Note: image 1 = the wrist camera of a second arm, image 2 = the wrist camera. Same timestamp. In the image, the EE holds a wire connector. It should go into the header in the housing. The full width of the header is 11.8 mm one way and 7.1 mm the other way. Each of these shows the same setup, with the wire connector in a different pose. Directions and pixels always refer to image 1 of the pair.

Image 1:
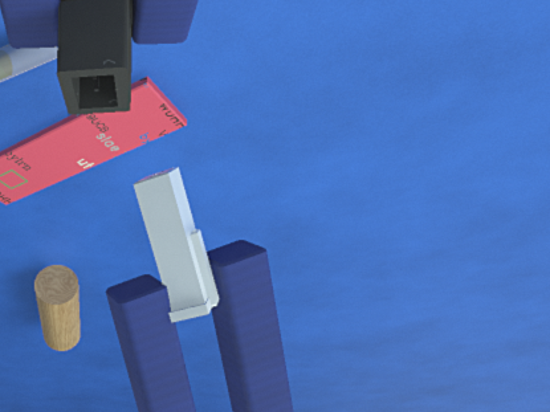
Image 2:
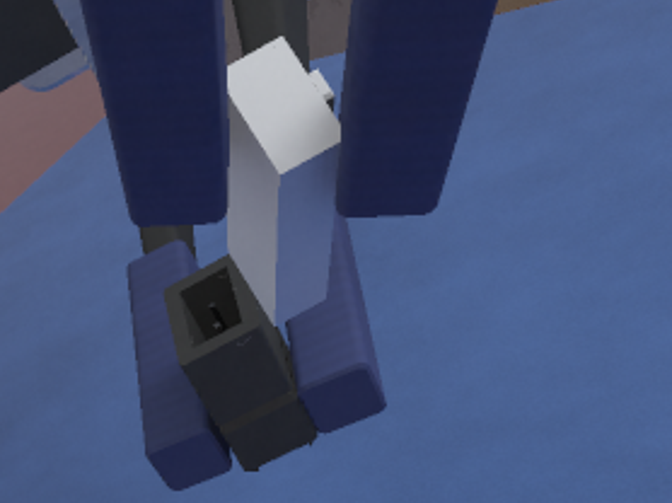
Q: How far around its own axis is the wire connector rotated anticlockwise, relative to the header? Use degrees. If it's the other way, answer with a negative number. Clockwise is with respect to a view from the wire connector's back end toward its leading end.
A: 14

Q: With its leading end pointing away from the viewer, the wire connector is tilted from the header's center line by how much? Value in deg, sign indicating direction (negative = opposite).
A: -21

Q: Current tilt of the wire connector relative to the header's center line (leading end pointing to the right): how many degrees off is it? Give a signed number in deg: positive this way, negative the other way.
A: -18

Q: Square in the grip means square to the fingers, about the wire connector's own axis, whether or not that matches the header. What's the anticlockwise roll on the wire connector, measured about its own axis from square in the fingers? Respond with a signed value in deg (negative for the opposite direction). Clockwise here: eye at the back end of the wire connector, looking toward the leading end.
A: 30
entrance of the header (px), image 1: [95, 92]

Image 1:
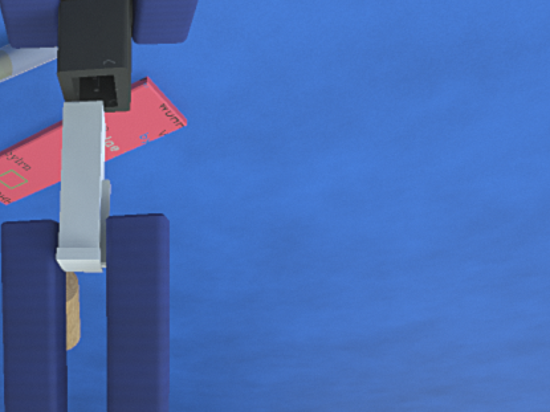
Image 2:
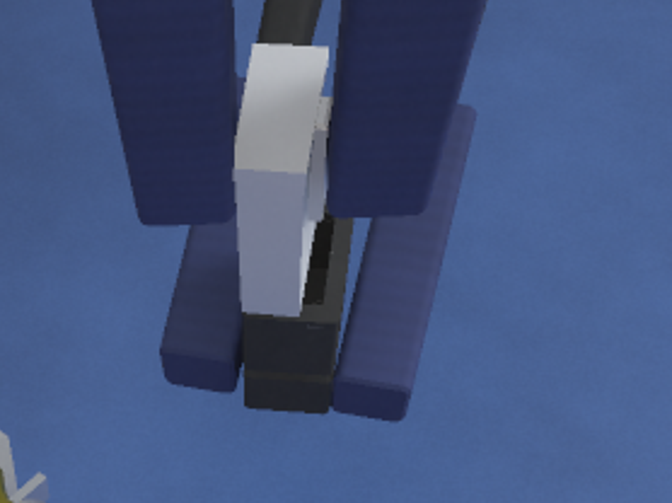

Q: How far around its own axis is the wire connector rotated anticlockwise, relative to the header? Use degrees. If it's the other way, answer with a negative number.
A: -2

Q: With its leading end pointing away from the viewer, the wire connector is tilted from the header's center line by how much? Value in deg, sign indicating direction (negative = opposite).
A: -2

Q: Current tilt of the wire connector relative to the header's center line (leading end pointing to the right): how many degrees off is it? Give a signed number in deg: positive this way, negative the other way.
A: 0

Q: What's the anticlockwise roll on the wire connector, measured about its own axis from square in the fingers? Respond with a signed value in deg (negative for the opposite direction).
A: -8
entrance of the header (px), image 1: [95, 92]

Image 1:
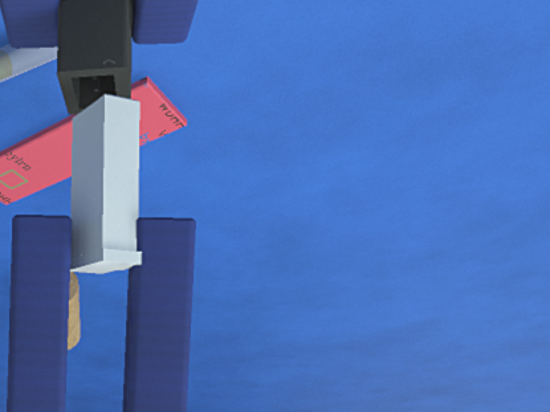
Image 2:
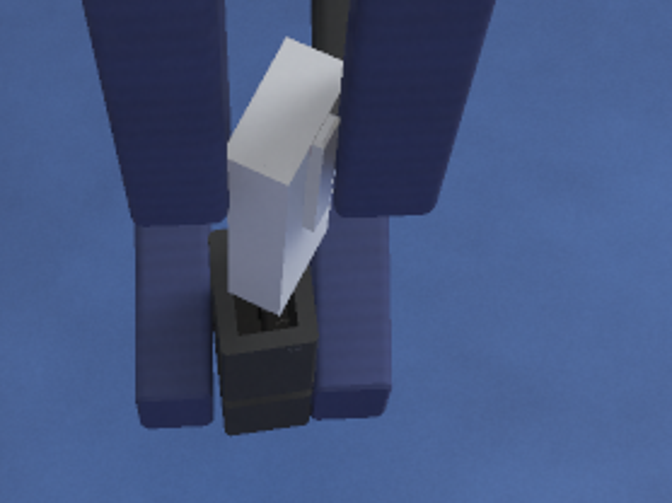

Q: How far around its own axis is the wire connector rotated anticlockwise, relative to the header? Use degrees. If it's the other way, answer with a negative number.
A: -35

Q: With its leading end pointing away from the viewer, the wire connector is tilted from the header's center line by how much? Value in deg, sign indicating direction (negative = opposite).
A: -3

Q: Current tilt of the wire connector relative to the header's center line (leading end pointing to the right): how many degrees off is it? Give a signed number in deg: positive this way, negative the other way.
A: -1

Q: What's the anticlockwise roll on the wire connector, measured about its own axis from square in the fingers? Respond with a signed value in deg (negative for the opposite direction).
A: -27
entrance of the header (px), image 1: [95, 92]

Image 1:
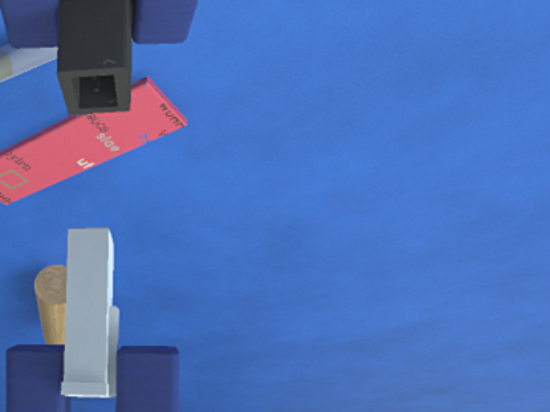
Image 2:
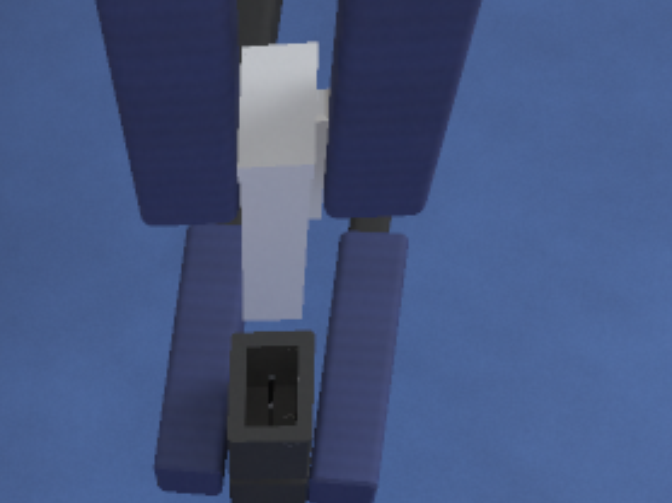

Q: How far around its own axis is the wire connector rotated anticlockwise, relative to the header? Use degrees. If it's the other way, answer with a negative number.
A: 0

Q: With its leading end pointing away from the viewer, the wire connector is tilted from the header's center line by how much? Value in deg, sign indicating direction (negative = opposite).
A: 0

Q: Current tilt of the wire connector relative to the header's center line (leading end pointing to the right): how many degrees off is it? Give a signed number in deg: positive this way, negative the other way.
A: 0

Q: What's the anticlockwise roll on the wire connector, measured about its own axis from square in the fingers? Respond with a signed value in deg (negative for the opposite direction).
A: 0
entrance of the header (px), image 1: [95, 92]
